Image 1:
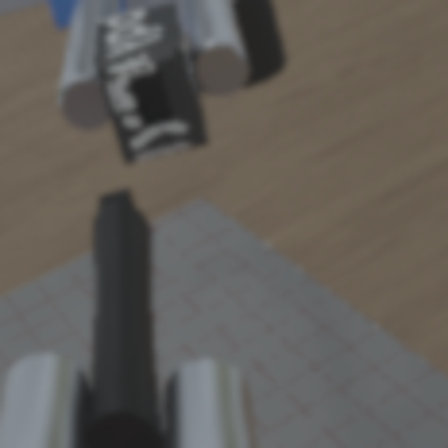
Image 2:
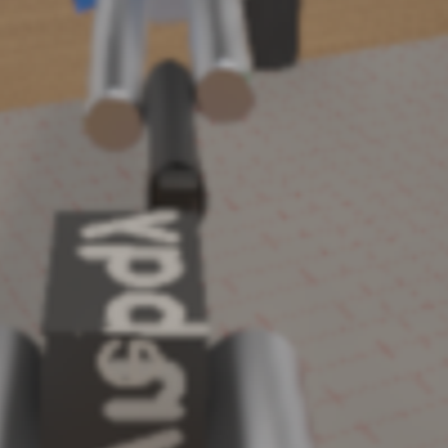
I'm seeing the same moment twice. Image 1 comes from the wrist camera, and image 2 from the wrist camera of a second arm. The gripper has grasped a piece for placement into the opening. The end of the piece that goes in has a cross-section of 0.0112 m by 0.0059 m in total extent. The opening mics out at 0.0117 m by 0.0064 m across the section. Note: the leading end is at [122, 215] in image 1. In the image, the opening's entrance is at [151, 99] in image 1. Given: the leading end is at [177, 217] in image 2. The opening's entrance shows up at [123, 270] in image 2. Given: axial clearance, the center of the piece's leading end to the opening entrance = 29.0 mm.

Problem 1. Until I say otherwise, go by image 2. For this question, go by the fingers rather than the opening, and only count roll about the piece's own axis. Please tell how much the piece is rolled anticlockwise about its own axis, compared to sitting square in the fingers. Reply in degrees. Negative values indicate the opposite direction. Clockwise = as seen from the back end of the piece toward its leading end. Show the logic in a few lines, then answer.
Across its leading end, its midline runs from [159, 216] to [195, 217]
Square in the fingers, that would run from [160, 221] to [194, 212]
So it's rolled about 18° anticlockwise
=> 18
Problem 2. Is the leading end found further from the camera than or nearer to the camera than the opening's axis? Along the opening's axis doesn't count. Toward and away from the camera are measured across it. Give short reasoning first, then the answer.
Image 2: leading end at [177, 217], opening at [123, 270]
Image 1: leading end at [122, 215], opening at [151, 99]
Let g be the gap along the axis, d the offset away from image 2's camera, and s the offset to the right in image 2
s ≈ 7.9 mm
In image 2 it looks 8.3 mm out along the axis: 0.54 g - 0.84 d + 0.04 s = 8.3
In image 1 it looks 20.6 mm out along the axis: 0.38 g + 0.91 d + 0.17 s = 20.6
Solving: g = 28.9 mm, d = 9.1 mm
=> further
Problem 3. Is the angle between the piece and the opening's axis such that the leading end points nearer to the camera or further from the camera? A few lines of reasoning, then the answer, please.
Leading end at [177, 217]
50 mm back along its center line: [169, 102]
If it were straight, that would be at [169, 86]
The difference has a component of 15.9 px further from the camera
At about 4.67 px/mm, that's 15.9 / 4.67 = 3.4 mm
Its back end leans asin(3.4 / 50) = 4° that way, so its leading end points nearer to the camera
=> nearer
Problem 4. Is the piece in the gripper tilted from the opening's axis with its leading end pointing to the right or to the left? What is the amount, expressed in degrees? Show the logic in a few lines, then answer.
Leading end at [177, 217]
50 mm back along its center line: [169, 102]
If it were straight, that would be at [169, 86]
The difference has a component of 0.1 px to the left
At about 5.09 px/mm, that's 0.1 / 5.09 = 0.0 mm
Its back end leans asin(0.0 / 50) = 0° that way
=> 0°
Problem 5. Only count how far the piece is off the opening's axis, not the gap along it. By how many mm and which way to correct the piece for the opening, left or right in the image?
7.9 mm left
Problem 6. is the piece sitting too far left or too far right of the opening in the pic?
too far right
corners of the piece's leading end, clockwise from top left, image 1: [99, 195], [129, 187], [145, 236], [115, 243]
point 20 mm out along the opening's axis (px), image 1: [153, 141]
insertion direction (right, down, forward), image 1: [-0.01, -0.30, 0.96]
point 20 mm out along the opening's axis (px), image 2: [125, 195]
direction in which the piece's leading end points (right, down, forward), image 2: [-0.01, 0.22, -0.97]
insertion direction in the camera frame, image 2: [-0.01, 0.29, -0.96]
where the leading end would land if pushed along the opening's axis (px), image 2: [184, 327]
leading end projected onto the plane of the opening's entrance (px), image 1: [123, 147]
